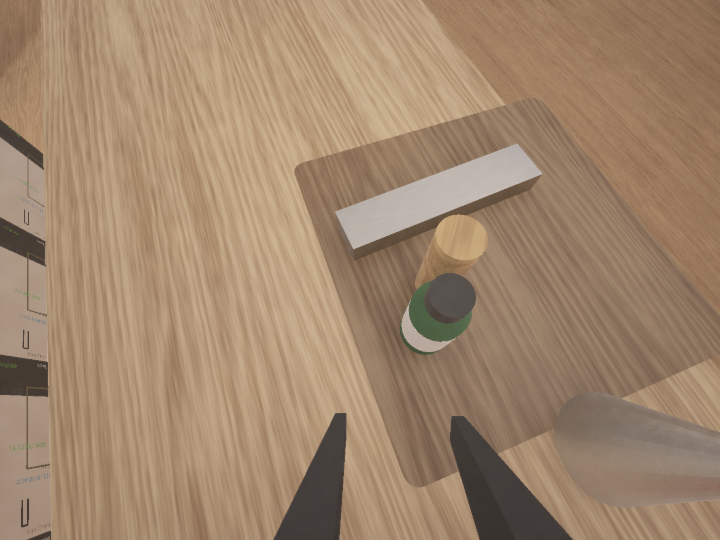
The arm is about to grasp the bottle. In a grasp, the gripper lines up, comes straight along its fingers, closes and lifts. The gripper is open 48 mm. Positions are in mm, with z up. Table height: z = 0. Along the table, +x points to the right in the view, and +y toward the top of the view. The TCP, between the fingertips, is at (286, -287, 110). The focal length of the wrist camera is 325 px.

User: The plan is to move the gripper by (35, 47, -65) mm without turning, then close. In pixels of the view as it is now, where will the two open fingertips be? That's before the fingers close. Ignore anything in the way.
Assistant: (401, 346) and (469, 347)

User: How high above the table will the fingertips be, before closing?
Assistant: 46 mm

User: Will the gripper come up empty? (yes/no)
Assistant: yes
